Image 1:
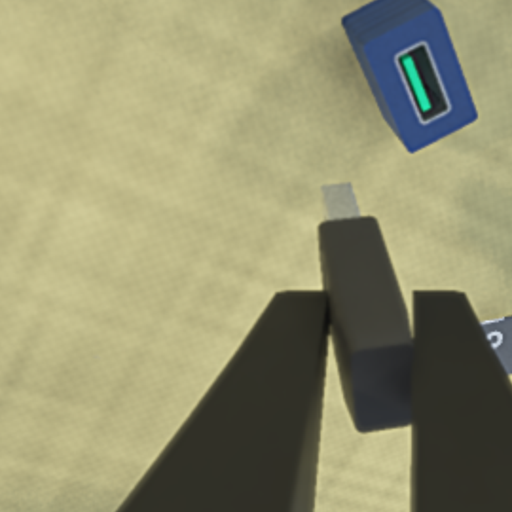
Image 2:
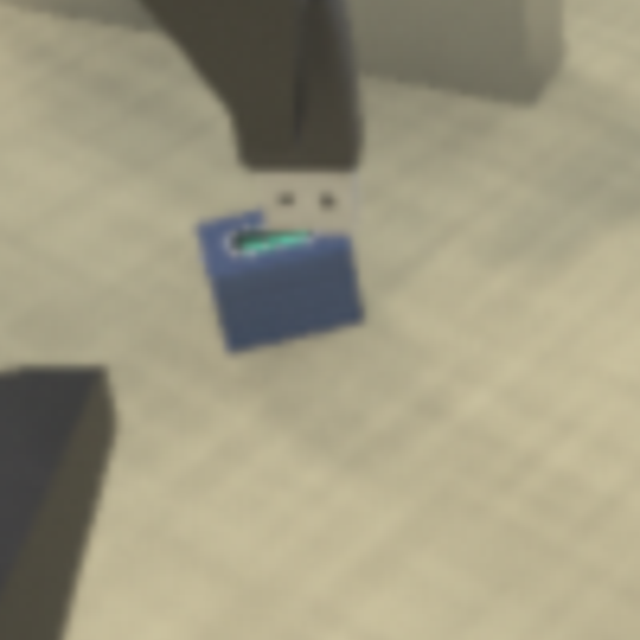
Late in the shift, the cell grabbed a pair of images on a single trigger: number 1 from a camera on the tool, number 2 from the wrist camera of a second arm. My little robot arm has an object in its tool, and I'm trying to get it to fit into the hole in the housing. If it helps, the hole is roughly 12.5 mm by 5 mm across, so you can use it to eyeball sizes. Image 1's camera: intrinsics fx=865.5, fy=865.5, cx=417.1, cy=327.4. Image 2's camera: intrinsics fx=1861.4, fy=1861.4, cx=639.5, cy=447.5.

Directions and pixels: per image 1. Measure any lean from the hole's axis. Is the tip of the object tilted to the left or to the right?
The tip is tilted to the right.

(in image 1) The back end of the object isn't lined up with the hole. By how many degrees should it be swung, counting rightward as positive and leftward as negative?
+6°

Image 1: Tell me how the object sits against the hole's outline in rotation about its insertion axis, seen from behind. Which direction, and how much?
Clockwise, 21 degrees

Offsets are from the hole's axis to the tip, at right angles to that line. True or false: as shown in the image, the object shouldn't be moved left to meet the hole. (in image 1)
True

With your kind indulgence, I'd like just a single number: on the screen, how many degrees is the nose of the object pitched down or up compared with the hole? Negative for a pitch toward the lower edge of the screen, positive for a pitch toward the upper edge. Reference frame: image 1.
+2°

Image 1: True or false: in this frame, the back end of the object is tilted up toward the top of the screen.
False

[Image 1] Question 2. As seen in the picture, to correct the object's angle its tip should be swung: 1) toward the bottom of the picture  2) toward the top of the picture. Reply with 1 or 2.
1

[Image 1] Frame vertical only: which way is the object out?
Toward the bottom
